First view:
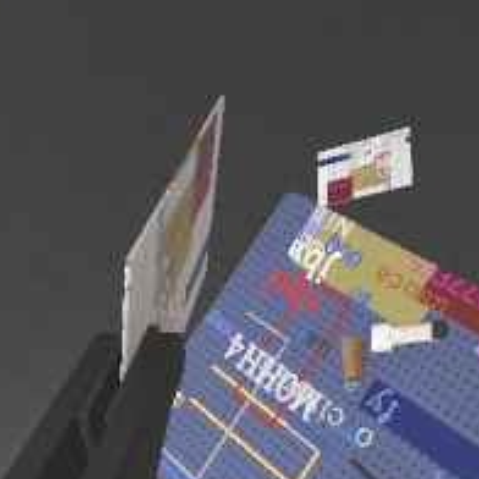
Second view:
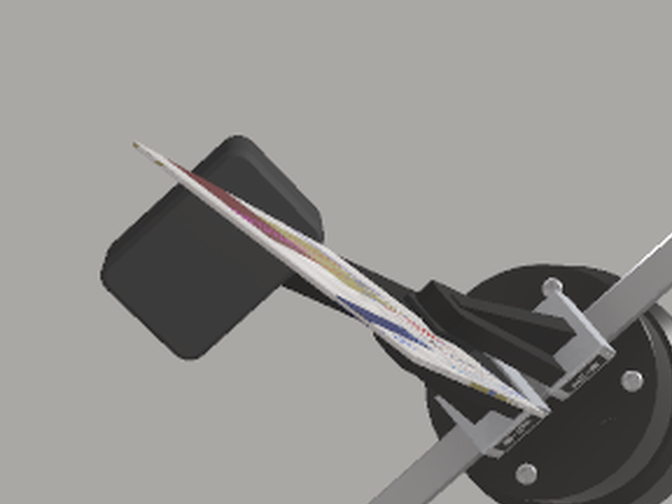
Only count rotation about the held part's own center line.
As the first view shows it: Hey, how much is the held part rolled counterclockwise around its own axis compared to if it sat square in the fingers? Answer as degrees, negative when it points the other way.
-12
